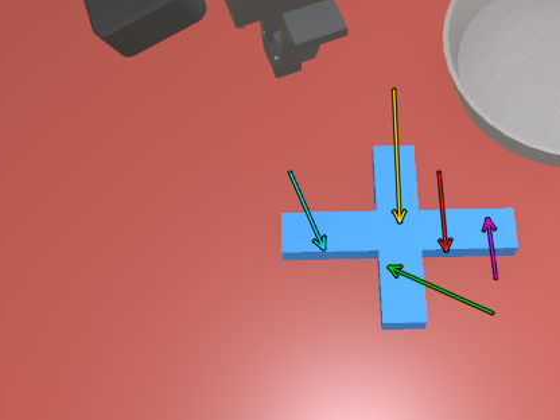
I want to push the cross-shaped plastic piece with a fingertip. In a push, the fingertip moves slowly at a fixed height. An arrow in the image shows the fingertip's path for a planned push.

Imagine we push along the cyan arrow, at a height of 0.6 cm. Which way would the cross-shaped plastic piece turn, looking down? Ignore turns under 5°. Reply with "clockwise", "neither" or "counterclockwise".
counterclockwise
